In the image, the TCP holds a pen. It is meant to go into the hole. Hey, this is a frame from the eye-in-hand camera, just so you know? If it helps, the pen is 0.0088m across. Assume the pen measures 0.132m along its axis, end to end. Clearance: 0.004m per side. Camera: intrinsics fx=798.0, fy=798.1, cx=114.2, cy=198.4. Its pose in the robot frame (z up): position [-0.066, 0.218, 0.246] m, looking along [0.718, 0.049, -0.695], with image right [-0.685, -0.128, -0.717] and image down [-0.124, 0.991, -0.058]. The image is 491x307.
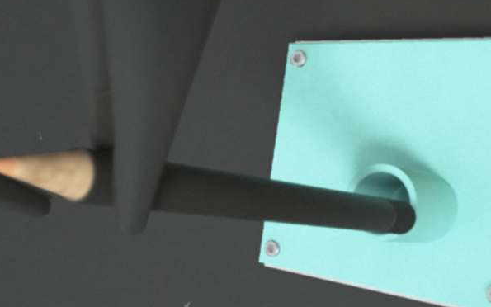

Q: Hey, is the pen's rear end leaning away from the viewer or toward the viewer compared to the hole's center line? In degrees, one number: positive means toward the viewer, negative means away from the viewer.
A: 2

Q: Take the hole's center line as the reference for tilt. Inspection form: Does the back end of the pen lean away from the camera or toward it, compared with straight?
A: The back end leans 2° toward the camera.

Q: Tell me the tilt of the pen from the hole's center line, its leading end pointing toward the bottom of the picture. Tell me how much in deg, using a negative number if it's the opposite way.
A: 1

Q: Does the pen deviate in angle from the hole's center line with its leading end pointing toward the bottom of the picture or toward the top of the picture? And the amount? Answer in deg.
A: 1° down

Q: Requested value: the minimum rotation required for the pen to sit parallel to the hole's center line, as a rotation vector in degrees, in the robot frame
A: [-1, 2, 0]

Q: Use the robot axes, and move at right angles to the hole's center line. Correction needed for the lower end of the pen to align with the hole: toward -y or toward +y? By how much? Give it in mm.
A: 3.0 mm -y

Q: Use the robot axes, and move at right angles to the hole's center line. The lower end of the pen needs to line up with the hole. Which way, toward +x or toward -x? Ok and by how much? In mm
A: 8.1 mm +x

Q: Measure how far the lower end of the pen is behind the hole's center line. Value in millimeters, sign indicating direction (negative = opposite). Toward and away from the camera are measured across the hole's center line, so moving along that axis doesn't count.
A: -8.0

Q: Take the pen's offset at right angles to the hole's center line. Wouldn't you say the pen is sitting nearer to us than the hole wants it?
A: Yes

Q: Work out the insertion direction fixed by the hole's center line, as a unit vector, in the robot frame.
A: [0.00, 0.00, -1.00]

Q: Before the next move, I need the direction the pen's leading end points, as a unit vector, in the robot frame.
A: [0.03, 0.02, -1.00]

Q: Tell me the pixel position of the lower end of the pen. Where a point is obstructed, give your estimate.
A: (401, 217)

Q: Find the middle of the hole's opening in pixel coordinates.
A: (378, 202)

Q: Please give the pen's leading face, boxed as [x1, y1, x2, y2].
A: [388, 204, 414, 230]

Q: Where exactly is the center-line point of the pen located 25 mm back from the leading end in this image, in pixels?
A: (354, 211)

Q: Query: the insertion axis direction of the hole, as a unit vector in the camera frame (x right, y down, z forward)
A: [0.72, 0.06, 0.69]

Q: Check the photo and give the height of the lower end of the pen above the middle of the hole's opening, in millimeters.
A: 2.6

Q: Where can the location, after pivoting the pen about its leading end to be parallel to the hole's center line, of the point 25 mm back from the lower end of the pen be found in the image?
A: (351, 213)
